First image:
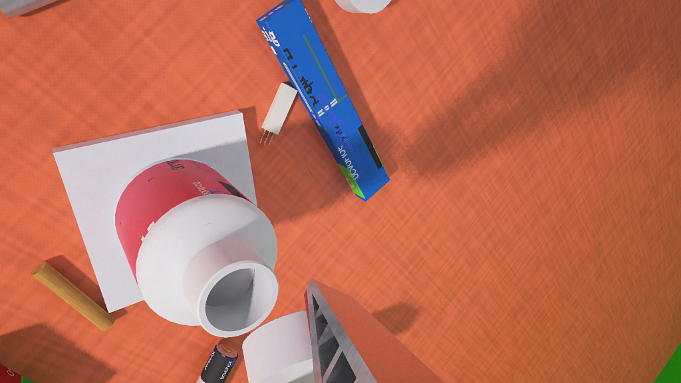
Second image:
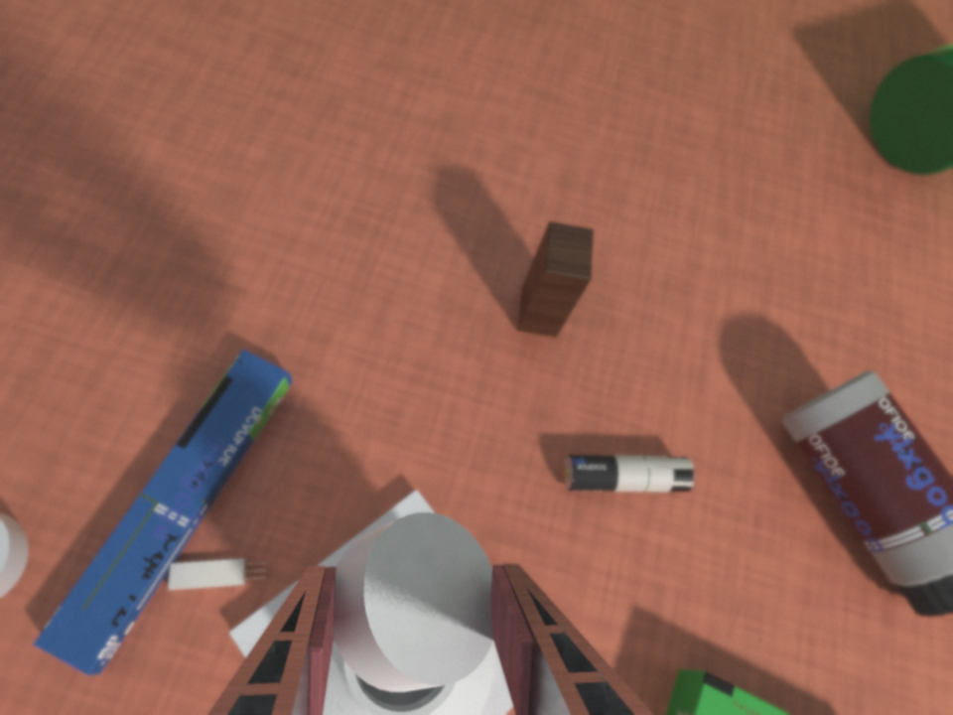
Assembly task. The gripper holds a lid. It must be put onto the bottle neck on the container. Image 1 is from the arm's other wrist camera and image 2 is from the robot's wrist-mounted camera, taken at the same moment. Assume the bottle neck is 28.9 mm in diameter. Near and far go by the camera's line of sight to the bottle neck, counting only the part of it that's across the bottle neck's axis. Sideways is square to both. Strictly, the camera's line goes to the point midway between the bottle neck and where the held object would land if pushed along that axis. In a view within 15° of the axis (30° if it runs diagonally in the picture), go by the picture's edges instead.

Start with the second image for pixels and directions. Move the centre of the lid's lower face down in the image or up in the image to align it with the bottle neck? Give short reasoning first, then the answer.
Leading end at (397, 606), bottle neck at (403, 655)
Gap along the axis ≈ 20.4 mm
Pushed straight on, it lands at (394, 609)
Its miss has a component of 46.0 px up in the image
Scale that way ≈ 4.52 px/mm
Offset = 46.0 / 4.52 = 10.2 mm
Answer: Down
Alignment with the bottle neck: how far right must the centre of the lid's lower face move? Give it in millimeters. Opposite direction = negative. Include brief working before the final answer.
Leading end at (397, 606), bottle neck at (403, 655)
Gap along the axis ≈ 20.4 mm
Pushed straight on, it lands at (394, 609)
Its miss has a component of 10.9 px left
Scale that way ≈ 4.2 px/mm
Offset = 10.9 / 4.2 = 2.6 mm
Answer: 2.6
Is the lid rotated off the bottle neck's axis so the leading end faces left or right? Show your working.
Leading end at (397, 606)
10 mm back along its center line: (424, 597)
If it were straight, that would be at (398, 603)
The difference has a component of 25.5 px right
At about 4.95 px/mm, that's 25.5 / 4.95 = 5.2 mm
Its rear end leans asin(5.2 / 10) = 31° that way, so its leading end points left
Answer: Left
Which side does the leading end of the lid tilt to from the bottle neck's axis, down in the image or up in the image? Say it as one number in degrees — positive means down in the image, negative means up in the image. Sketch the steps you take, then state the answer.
Leading end at (397, 606)
10 mm back along its center line: (424, 597)
If it were straight, that would be at (398, 603)
The difference has a component of 6.7 px up in the image
At about 5.25 px/mm, that's 6.7 / 5.25 = 1.3 mm
Its rear end leans asin(1.3 / 10) = 7° that way, so its leading end points down in the image
Answer: 7
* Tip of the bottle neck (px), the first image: (240, 300)
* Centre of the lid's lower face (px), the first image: (295, 332)
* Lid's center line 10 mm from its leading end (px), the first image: (303, 364)
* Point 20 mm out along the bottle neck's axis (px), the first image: (264, 333)
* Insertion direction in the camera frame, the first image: [-0.54, -0.31, 0.78]
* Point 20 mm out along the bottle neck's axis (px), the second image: (407, 658)
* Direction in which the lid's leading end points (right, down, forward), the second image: [-0.63, 0.42, 0.66]
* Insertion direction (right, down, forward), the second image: [-0.14, 0.38, 0.91]
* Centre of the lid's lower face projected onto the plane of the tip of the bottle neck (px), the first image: (268, 299)
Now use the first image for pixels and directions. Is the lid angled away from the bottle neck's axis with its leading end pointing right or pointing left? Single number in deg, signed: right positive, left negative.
23
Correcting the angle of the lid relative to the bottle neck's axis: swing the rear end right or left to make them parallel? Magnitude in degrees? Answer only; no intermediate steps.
23° right
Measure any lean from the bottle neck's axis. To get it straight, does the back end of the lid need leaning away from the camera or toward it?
Toward the camera
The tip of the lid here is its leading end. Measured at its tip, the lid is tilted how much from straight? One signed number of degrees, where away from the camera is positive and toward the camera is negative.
-23°
